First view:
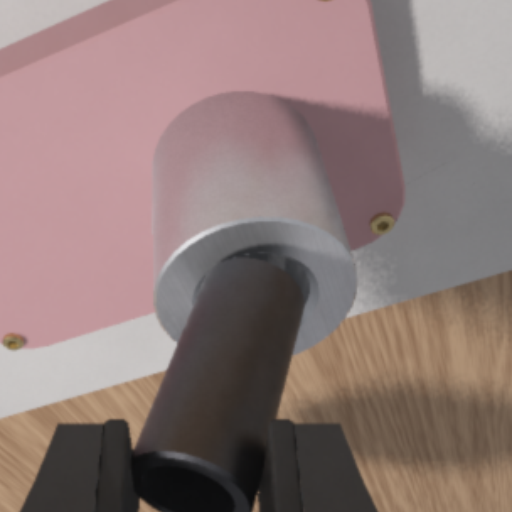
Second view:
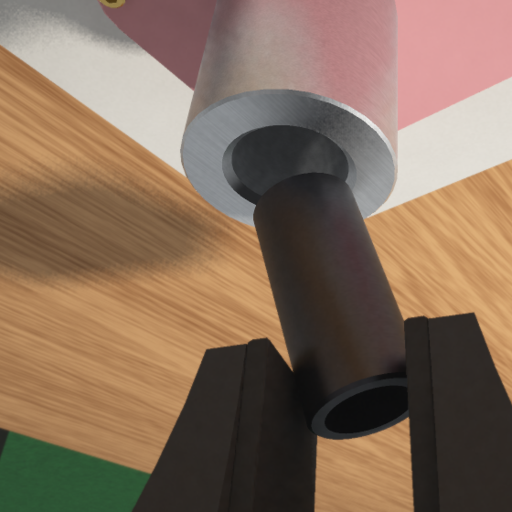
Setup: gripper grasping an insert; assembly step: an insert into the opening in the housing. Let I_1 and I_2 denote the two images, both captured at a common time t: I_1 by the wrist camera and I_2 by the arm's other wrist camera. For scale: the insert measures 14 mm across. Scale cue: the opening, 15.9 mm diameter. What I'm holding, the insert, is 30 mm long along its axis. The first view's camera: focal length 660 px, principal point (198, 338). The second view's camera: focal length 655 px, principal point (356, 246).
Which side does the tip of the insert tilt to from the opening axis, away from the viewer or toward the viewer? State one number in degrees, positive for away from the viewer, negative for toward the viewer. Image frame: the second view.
7.2

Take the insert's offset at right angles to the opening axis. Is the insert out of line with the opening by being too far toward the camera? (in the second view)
No

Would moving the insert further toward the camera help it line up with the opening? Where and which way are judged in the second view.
Yes

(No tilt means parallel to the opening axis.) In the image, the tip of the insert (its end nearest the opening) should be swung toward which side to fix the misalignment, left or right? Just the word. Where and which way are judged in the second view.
right
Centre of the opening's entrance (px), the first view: (255, 300)
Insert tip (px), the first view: (252, 298)
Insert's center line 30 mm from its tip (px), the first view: (188, 491)
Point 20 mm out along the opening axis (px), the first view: (273, 416)
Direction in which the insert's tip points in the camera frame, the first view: [0.28, -0.71, 0.65]
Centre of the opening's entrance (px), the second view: (289, 173)
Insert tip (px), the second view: (304, 210)
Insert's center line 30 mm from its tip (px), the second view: (369, 407)
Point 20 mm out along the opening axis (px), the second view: (274, 302)
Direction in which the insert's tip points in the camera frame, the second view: [-0.28, -0.75, 0.60]
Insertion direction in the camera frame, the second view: [0.03, -0.83, 0.56]
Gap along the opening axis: 3.5 mm
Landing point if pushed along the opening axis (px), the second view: (306, 190)
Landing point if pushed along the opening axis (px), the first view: (249, 280)
